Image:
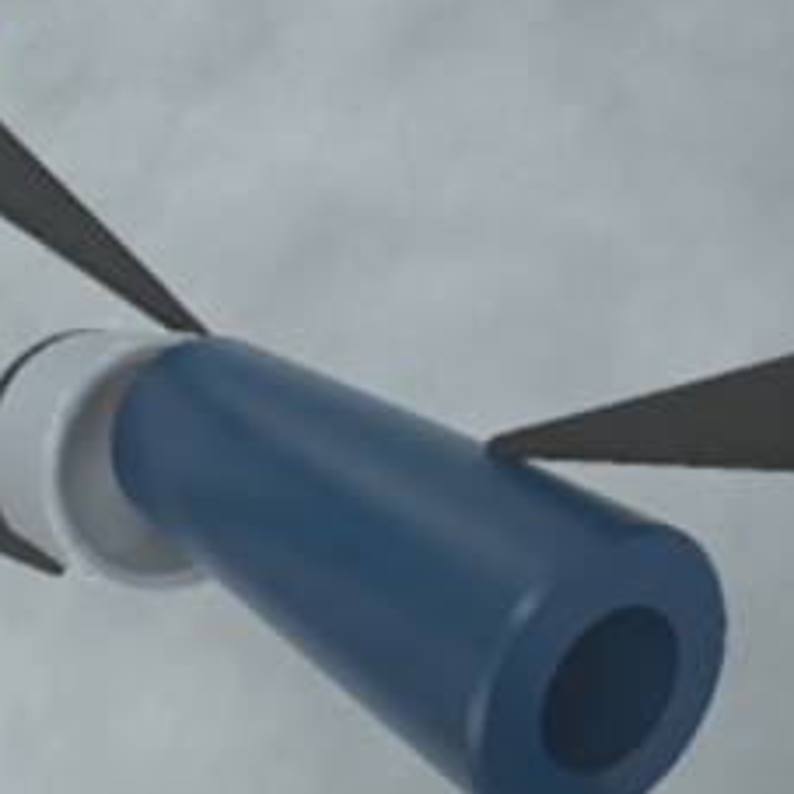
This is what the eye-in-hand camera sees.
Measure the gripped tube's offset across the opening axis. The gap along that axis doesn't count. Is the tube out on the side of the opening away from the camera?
Yes

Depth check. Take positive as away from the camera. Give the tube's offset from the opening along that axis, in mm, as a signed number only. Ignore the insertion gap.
+3.7

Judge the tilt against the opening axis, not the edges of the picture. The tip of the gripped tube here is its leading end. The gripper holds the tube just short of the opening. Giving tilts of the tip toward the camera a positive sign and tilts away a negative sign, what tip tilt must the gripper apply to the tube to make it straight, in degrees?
+4°

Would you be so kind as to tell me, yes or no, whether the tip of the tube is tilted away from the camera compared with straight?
Yes

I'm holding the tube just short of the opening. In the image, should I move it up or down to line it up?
down

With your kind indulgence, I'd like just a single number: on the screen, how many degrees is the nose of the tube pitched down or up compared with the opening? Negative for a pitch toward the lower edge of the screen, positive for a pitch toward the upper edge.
+10°

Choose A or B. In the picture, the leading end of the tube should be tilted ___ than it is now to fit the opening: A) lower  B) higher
A
